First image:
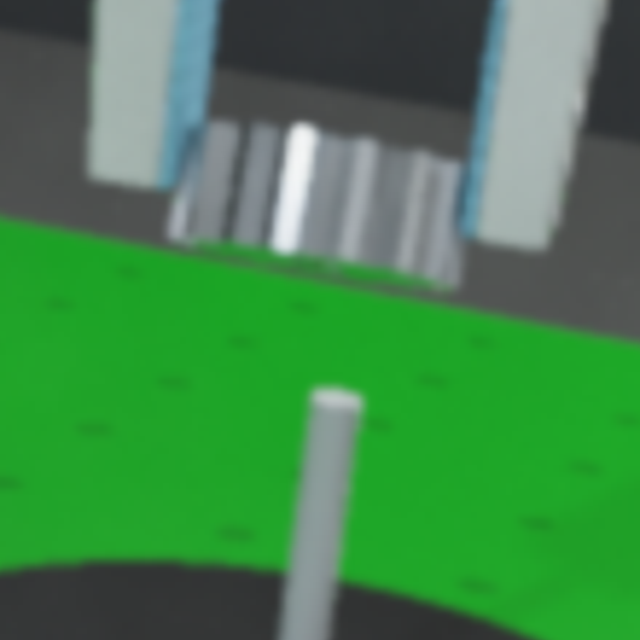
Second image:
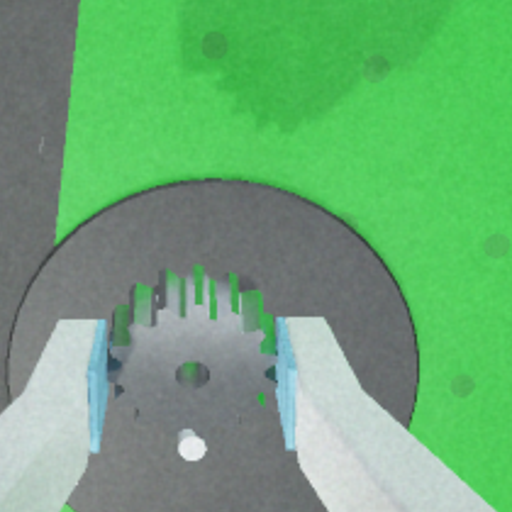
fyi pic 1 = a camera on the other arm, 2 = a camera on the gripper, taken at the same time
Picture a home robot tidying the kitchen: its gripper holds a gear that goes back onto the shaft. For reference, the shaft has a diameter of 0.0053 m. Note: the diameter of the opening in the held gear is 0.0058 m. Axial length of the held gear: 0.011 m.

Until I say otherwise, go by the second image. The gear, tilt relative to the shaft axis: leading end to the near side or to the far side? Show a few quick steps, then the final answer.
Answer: If it were straight, the gear would be seen about 21° from end-on
It's seen about 37° from end-on
Its rear end leans 37 - 21 = 16° to the far side, so its leading end points to the near side
Final answer: near side
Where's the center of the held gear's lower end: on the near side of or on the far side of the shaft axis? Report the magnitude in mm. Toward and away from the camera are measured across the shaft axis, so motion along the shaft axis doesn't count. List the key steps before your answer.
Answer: The second image: leading end at [192, 333], shaft at [192, 448]
The first image: leading end at [313, 264], shaft at [336, 398]
Let g be the gap along the axis, d the offset away from the second image's camera, and s the offset to the right in the second image
s ≈ 0.2 mm
In the second image it looks -19.7 mm out along the axis: 0.46 g + 0.89 d = -19.7
In the first image it looks 12.7 mm out along the axis: 0.97 g + 0.25 d + 0.03 s = 12.7
Solving: g = 21.7 mm, d = -33.3 mm
Final answer: 33.3 mm to the near side
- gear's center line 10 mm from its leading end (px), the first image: [331, 163]
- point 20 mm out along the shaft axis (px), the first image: [360, 223]
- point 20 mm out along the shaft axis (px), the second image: [192, 498]
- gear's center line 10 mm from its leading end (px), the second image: [192, 370]
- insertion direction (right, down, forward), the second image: [0.01, -0.35, 0.94]
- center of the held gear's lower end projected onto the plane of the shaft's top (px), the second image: [191, 292]
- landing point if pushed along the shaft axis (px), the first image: [285, 477]
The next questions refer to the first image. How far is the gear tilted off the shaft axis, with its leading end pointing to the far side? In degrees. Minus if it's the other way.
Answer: -16
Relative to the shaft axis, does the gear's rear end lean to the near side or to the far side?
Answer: far side
